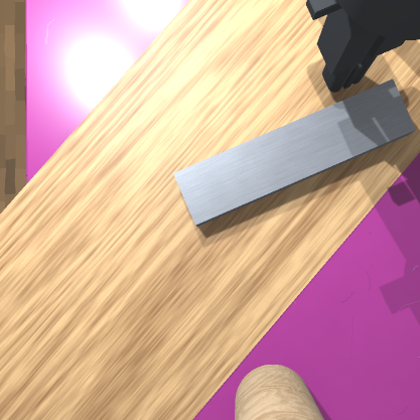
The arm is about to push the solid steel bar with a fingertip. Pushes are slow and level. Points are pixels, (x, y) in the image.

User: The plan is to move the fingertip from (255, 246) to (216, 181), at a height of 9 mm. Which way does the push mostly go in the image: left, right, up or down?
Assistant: up

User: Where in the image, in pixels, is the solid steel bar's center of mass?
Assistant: (293, 153)

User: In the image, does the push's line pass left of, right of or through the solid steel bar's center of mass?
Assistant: Left of it

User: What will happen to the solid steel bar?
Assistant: It slides, and turns clockwise by about 20° (seen from above).
